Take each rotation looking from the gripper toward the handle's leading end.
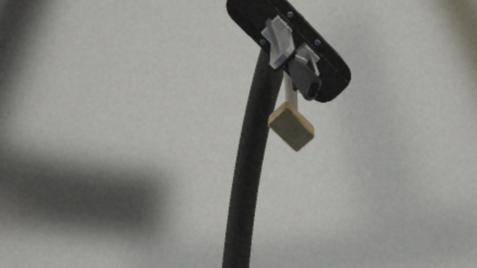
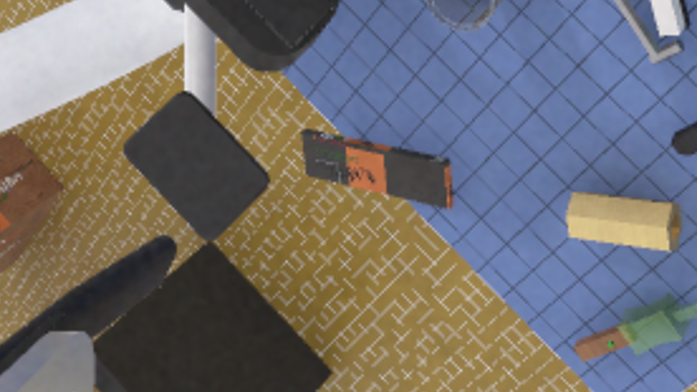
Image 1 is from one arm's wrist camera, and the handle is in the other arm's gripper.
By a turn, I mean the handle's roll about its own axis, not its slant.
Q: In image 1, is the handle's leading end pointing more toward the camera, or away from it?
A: Toward
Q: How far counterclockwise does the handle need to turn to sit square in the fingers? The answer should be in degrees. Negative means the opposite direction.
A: 24
